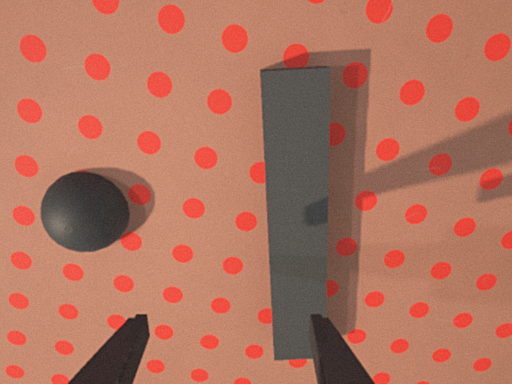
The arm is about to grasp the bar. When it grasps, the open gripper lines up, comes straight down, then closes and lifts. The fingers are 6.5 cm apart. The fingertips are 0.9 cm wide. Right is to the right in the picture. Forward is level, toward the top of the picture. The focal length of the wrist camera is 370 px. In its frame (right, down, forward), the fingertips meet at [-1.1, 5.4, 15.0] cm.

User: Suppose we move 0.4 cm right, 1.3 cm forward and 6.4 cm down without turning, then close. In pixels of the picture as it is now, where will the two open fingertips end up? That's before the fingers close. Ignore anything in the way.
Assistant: [185, 224] and [302, 224]

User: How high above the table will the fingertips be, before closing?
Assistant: 0.5 cm

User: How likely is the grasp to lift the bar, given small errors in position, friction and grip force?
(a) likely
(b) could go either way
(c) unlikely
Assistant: c

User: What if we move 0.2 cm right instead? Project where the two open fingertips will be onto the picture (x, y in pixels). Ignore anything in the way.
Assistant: [155, 324] and [314, 324]

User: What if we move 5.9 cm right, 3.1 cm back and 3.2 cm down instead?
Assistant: [286, 327] and [411, 328]

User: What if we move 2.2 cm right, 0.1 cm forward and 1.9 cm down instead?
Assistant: [207, 292] and [350, 292]

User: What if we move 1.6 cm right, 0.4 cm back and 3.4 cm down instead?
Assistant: [201, 282] and [331, 282]
